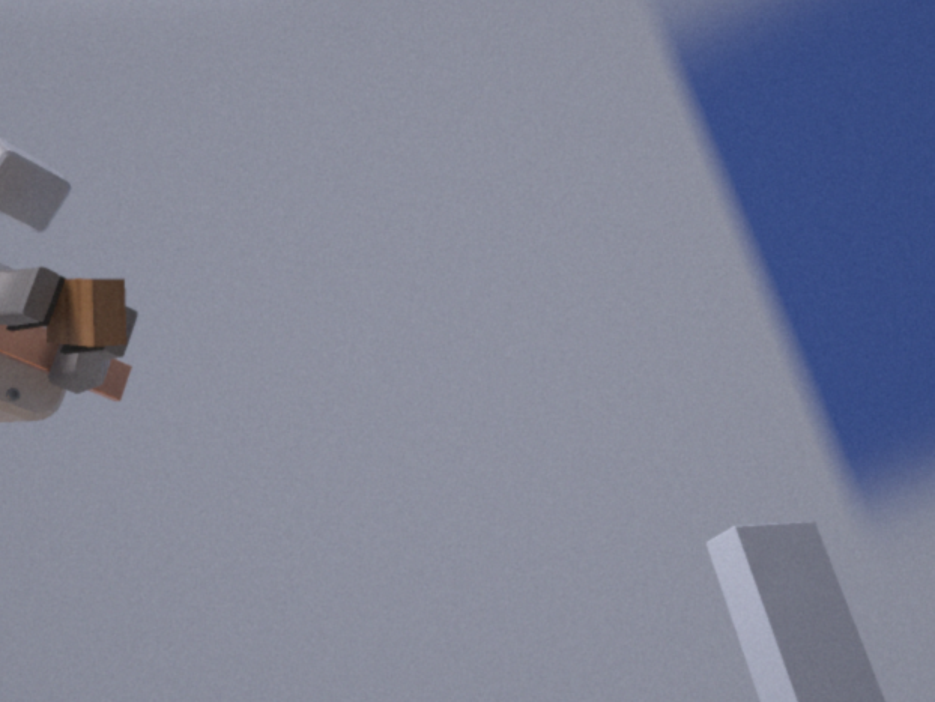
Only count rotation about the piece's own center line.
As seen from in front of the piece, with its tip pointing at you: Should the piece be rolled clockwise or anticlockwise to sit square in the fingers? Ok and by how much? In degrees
clockwise, 26°
